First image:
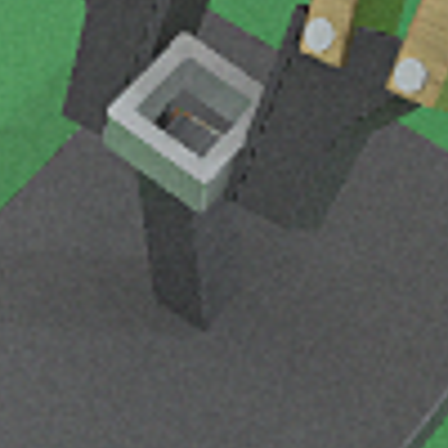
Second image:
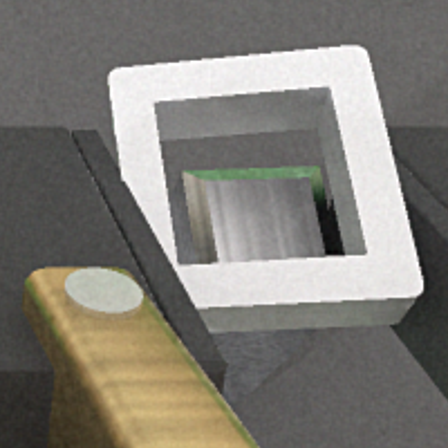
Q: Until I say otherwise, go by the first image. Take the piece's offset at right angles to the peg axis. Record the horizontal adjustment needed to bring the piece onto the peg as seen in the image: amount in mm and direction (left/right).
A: 1.0 mm left
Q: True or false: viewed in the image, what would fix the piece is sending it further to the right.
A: False
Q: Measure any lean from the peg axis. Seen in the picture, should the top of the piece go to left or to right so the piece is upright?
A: left
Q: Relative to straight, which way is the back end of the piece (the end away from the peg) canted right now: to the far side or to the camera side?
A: Camera side
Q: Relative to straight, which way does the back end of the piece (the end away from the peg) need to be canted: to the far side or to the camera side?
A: Far side
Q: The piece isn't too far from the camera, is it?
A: No, it isn't.
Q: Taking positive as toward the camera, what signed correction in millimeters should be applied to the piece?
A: -1.6 mm
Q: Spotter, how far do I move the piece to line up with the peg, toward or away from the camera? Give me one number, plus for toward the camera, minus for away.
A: -1.6 mm
